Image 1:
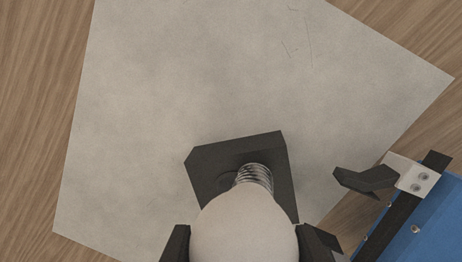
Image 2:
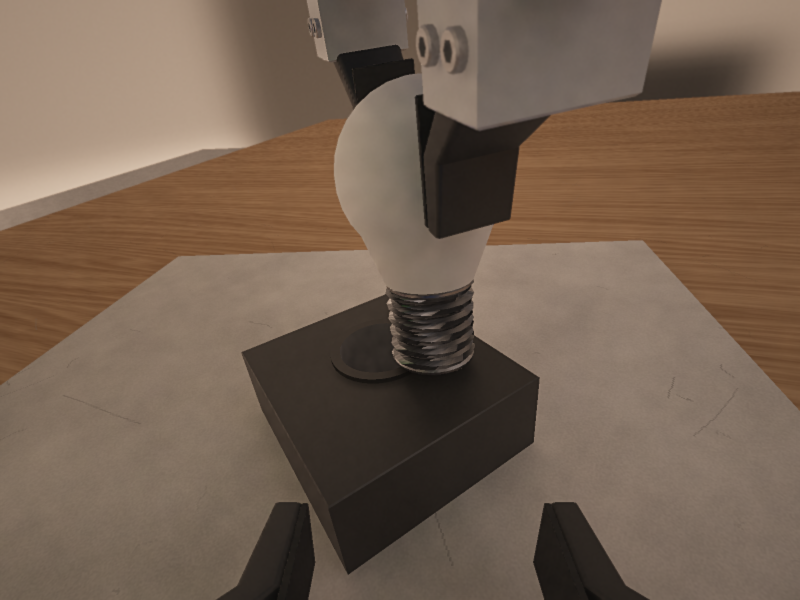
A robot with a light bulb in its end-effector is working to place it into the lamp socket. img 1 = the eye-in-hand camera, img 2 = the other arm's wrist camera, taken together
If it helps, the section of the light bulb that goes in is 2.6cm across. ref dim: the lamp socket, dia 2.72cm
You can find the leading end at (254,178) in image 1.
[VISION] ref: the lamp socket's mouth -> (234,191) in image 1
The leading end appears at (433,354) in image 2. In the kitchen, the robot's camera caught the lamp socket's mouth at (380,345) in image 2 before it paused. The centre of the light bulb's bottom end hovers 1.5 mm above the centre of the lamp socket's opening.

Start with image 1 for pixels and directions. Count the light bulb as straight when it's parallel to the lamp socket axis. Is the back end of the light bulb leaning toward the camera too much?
Yes
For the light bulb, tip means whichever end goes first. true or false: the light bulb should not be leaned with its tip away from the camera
true
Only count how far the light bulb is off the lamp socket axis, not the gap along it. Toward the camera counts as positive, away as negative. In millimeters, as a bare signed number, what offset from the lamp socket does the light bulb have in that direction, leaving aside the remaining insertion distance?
13.9
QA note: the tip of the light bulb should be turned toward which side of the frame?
Left
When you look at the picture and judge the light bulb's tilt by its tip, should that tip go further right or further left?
The tip should go further left.
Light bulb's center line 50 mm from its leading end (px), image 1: (244,235)
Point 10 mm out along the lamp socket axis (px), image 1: (233,200)
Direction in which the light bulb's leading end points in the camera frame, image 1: [0.21, -0.30, 0.93]
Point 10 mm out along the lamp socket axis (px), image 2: (376,320)
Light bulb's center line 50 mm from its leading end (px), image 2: (423,192)
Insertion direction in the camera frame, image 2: [0.10, 0.86, 0.50]
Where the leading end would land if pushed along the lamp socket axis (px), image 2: (433,358)
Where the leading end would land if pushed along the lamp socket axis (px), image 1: (254,176)
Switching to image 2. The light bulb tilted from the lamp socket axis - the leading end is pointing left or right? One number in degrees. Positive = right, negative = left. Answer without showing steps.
-1
